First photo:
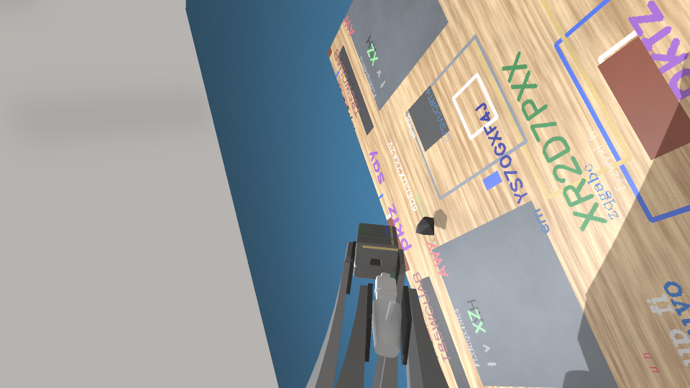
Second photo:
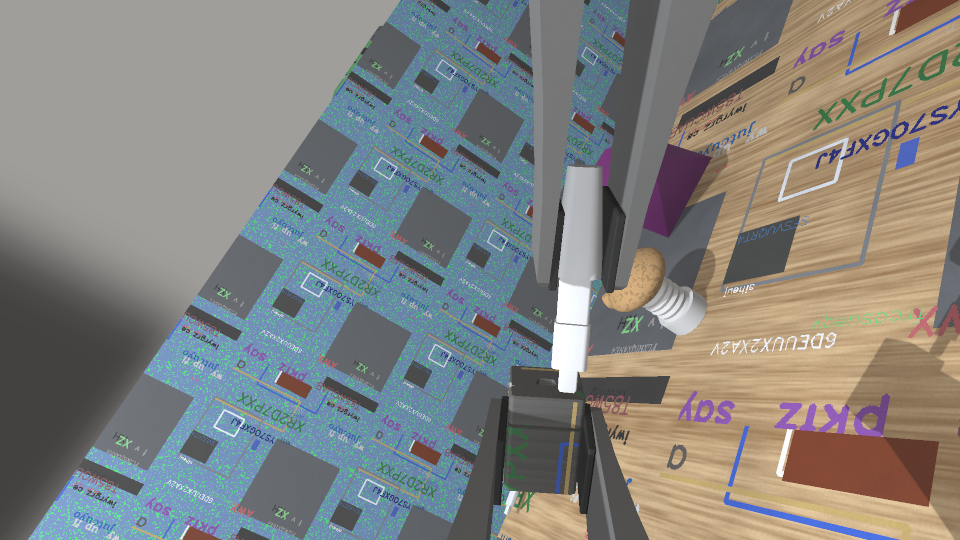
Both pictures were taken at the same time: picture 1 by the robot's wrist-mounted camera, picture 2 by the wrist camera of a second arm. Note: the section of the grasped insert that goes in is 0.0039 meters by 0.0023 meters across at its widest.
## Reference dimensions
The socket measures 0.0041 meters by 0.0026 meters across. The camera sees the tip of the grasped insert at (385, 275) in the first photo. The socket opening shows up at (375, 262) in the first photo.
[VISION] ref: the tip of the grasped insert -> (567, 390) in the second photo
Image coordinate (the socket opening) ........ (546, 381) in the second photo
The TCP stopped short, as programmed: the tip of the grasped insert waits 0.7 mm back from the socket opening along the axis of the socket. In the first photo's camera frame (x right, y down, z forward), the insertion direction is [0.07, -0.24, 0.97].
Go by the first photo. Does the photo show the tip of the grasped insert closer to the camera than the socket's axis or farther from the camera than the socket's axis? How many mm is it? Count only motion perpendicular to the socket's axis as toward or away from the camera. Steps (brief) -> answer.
The first photo: leading end at (385, 275), socket at (375, 262)
The second photo: leading end at (567, 390), socket at (546, 381)
Let g be the gap along the axis, d the offset away from the first photo's camera, and s the offset to the right in the first photo
s ≈ 3.5 mm
In the first photo it looks 4.7 mm out along the axis: 0.39 g + 0.92 d - 0.03 s = 4.7
In the second photo it looks -1.3 mm out along the axis: 0.88 g - 0.46 d + 0.11 s = -1.3
Solving: g = 0.7 mm, d = 4.9 mm
=> farther, 4.9 mm
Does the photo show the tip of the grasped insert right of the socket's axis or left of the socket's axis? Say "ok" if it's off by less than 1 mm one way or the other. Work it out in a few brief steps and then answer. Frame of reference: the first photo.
Leading end at (385, 275), socket at (375, 262)
Gap along the axis ≈ 0.7 mm
Pushed straight in, it lands at (385, 274)
Its miss has a component of 9.5 px right
Scale that way ≈ 2.69 px/mm
Offset = 9.5 / 2.69 = 3.5 mm
=> right
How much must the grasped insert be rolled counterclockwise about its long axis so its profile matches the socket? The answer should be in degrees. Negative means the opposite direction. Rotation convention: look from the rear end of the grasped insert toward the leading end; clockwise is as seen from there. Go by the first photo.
7
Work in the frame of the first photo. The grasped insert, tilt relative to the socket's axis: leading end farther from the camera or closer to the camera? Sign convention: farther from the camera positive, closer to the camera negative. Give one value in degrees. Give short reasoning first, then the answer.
If it were straight, the grasped insert would be seen about 25° from end-on
It's seen about 24° from end-on
Its rear end leans 25 - 24 = 1° closer to the camera, so its leading end points farther from the camera
=> 1
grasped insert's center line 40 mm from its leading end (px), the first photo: (386, 335)
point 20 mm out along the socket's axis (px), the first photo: (375, 286)
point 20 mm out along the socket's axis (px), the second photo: (553, 296)
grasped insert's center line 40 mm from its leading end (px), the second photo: (582, 202)
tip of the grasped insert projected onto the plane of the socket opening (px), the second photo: (566, 393)
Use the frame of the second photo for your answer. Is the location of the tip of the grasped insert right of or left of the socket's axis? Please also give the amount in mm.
right, 4.6 mm
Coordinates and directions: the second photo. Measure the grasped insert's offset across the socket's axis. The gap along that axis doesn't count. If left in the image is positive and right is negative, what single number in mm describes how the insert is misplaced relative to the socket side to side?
-4.6 mm
